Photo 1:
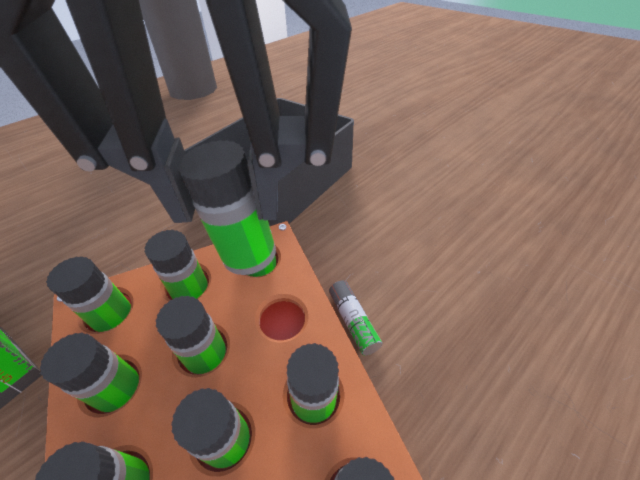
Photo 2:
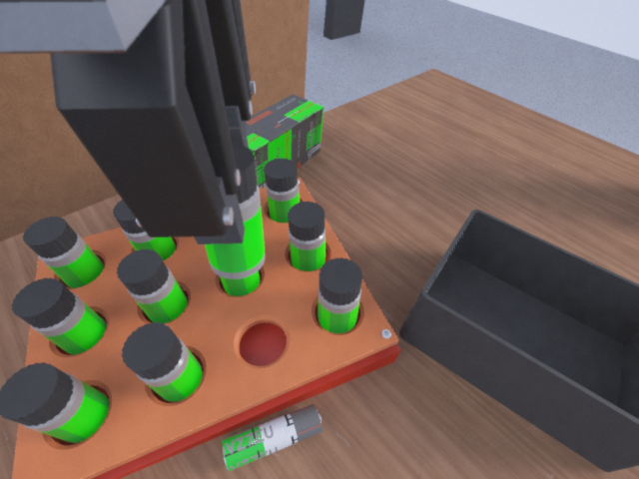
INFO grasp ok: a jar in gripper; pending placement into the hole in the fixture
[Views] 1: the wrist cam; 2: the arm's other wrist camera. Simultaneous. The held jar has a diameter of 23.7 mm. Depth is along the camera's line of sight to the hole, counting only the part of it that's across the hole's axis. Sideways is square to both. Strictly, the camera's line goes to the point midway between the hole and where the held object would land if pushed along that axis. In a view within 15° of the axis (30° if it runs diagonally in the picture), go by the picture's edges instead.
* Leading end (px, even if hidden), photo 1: (250, 256)
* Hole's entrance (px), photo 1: (281, 316)
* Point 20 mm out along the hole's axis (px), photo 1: (278, 299)
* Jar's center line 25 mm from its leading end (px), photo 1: (233, 215)
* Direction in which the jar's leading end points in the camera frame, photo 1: [0.11, 0.67, 0.74]
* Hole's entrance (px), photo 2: (261, 340)
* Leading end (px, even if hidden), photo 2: (238, 261)
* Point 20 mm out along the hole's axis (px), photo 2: (256, 324)
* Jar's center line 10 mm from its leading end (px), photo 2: (235, 245)
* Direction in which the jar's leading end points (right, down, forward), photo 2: [-0.05, 0.72, 0.69]
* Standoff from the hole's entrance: 64.0 mm
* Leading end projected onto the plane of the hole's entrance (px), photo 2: (258, 326)
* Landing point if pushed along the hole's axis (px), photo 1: (266, 321)
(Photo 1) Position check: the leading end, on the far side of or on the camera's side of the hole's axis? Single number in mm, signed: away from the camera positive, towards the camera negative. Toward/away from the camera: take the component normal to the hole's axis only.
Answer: -0.7
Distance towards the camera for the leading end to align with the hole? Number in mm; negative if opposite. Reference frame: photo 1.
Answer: -0.7
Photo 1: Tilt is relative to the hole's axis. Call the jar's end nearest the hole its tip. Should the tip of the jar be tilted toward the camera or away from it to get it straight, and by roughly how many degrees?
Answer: Away from the camera, 4°
